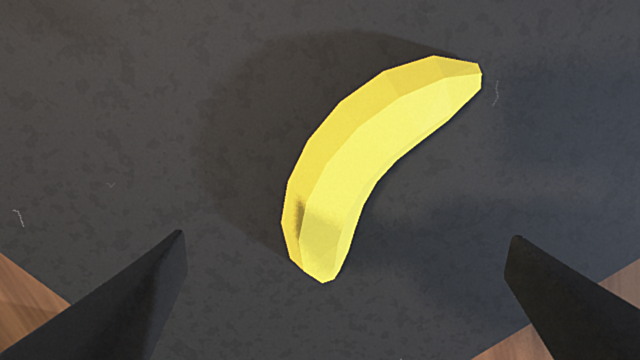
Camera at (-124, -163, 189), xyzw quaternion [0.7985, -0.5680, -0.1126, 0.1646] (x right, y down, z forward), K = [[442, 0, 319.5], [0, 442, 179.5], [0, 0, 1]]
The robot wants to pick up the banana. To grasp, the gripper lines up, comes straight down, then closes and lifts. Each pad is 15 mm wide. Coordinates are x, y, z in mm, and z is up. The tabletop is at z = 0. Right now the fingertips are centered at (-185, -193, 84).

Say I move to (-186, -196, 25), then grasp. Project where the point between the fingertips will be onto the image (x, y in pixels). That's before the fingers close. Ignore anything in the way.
(343, 177)

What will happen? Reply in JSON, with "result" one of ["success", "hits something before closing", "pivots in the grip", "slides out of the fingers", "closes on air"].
{"result": "slides out of the fingers"}
